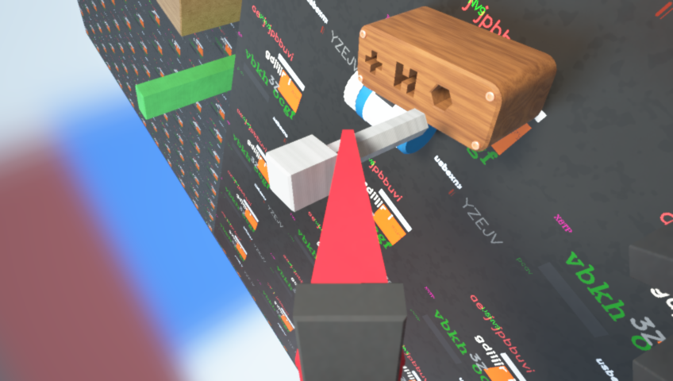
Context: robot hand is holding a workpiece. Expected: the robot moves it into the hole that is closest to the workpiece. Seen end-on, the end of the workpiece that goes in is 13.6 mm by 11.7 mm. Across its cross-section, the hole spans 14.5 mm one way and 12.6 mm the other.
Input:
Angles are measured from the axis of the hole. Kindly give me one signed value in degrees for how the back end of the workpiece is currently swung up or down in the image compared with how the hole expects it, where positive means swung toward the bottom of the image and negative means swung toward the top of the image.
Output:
-3°
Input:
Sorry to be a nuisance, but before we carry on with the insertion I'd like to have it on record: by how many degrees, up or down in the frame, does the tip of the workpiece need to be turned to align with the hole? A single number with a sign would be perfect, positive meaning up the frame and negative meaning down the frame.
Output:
+3°
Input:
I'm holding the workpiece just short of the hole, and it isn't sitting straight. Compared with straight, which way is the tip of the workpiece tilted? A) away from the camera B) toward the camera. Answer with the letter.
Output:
B
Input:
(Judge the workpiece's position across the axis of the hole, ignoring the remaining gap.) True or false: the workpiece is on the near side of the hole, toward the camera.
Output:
True
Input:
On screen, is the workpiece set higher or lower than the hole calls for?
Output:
lower
